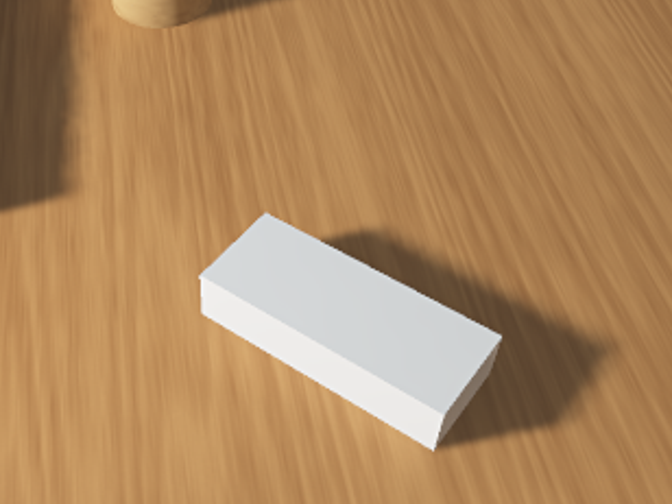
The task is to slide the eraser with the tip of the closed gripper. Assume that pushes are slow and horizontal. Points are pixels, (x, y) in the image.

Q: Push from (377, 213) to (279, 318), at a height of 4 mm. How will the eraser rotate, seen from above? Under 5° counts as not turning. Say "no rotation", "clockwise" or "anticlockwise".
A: anticlockwise
